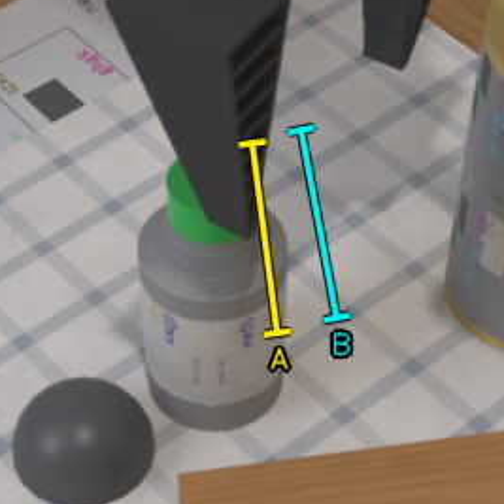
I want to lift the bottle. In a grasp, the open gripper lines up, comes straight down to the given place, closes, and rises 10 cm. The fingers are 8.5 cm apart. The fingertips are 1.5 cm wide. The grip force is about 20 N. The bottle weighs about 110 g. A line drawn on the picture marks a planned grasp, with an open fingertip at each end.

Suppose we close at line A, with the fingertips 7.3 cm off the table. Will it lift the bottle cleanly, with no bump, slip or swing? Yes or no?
No
